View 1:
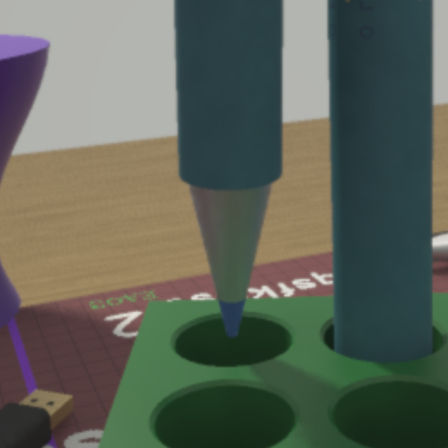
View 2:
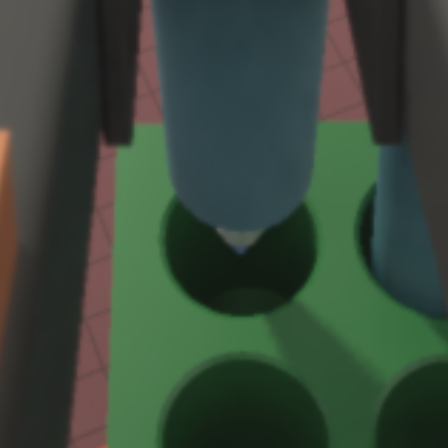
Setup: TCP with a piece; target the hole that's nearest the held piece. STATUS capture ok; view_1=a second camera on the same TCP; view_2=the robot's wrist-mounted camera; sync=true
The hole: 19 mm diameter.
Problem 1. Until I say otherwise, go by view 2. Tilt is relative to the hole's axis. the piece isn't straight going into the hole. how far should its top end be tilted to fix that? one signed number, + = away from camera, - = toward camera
+4°

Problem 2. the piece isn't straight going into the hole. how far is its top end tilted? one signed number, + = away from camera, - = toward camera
-4°

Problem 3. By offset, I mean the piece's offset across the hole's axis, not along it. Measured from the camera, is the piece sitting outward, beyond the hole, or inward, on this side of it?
Inward

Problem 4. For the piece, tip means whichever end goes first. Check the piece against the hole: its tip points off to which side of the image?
Left

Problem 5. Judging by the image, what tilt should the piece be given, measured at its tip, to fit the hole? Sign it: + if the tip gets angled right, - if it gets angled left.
2°
